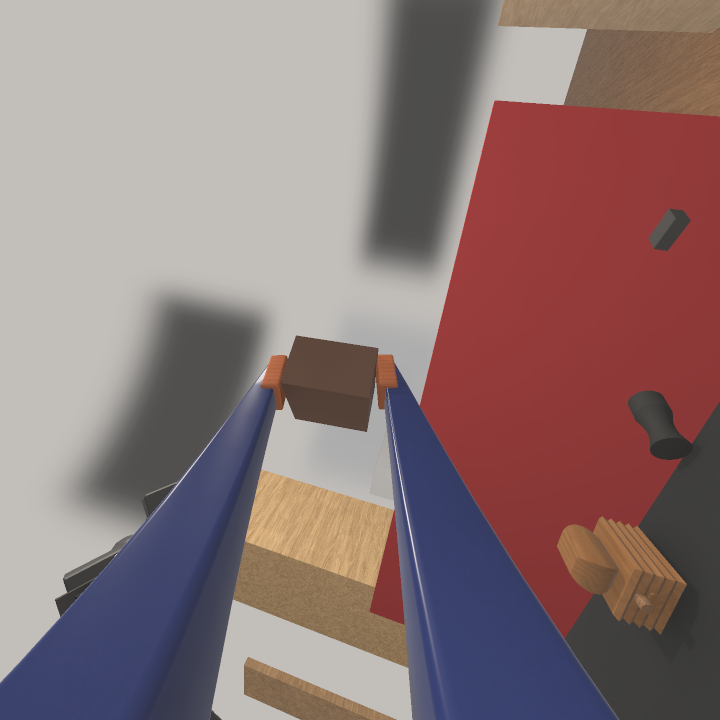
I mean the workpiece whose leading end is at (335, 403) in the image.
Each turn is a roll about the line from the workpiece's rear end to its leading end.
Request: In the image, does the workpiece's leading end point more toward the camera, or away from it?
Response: Away
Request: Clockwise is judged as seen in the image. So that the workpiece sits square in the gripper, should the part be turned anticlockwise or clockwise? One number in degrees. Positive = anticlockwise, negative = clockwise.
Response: +11
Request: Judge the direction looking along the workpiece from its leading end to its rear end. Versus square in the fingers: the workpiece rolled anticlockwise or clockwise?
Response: Anticlockwise
